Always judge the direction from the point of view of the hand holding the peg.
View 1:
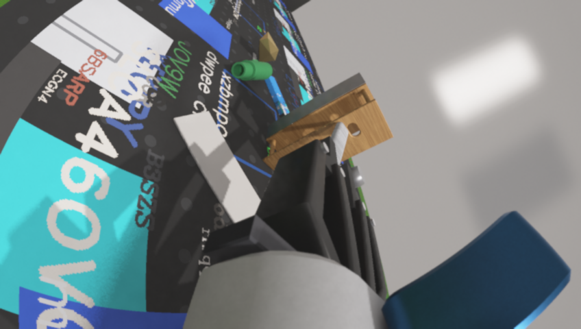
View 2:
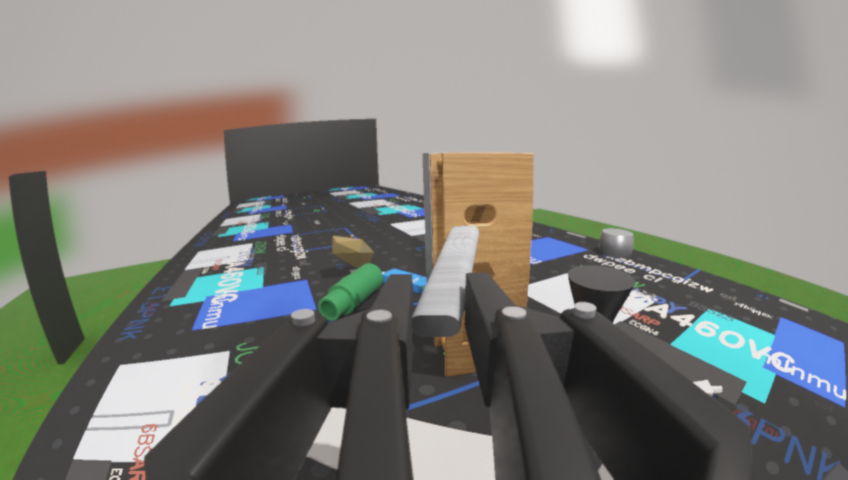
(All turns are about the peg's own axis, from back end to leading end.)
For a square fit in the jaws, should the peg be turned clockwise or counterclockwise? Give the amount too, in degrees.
7.1° clockwise
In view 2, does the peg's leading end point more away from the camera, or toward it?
away
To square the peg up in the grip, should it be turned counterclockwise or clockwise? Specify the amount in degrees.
7.1° clockwise
